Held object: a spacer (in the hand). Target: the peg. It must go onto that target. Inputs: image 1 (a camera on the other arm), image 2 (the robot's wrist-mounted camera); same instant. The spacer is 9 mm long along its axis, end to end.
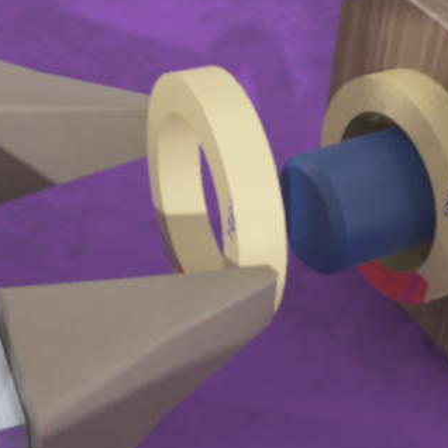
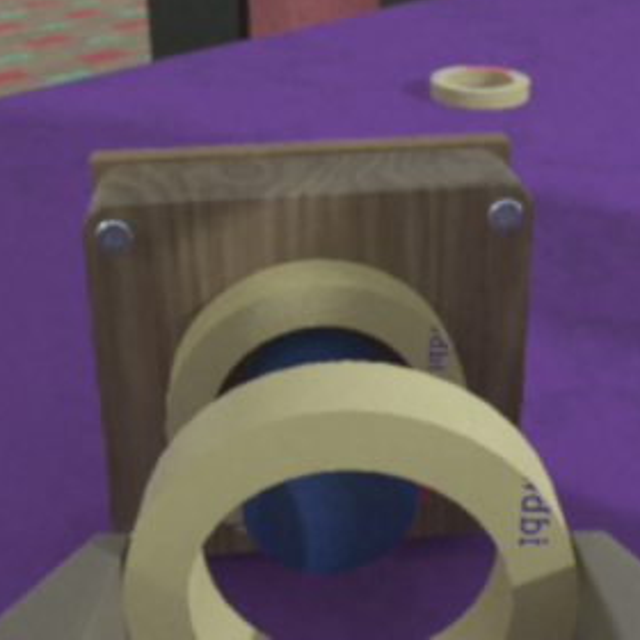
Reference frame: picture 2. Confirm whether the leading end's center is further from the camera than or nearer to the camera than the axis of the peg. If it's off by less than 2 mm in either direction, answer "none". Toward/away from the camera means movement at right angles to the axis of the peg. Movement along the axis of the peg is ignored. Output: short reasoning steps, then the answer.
Picture 2: leading end at (348, 542), peg at (332, 512)
Picture 1: leading end at (232, 197), peg at (303, 218)
Let g be the gap along the axis, d the offset away from picture 2's camera, and s the offset to the right in picture 2
s ≈ 1.5 mm
In picture 2 it looks 3.5 mm out along the axis: 0.67 g + 0.74 d - 0.01 s = 3.5
In picture 1 it looks -7.9 mm across the axis (down is positive): 0.78 d + 0.63 s = -7.9
Solving: g = 17.8 mm, d = -11.3 mm
=> Nearer
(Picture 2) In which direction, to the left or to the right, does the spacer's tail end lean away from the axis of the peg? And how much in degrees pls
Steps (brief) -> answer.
Leading end at (348, 542)
10 mm back along its center line: (350, 613)
If it were straight, that would be at (360, 613)
The difference has a component of 10.2 px to the left
At about 9.2 px/mm, that's 10.2 / 9.2 = 1.1 mm
Its tail end leans asin(1.1 / 10) = 6° that way, so its leading end points to the right
=> Left, 6°
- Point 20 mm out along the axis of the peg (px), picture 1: (217, 244)
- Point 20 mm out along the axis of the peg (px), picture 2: (349, 634)
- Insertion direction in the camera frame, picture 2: [-0.09, -0.28, 0.96]
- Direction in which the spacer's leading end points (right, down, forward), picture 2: [0.02, -0.28, 0.96]
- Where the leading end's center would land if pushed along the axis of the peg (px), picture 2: (333, 444)
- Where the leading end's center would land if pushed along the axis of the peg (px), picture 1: (310, 174)
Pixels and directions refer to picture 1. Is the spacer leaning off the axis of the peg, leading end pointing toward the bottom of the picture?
Yes
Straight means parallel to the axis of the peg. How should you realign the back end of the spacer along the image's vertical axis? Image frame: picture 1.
Tilt it down
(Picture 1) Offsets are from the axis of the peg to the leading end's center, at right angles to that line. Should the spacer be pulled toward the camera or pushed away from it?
pushed
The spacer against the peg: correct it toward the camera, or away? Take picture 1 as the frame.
away
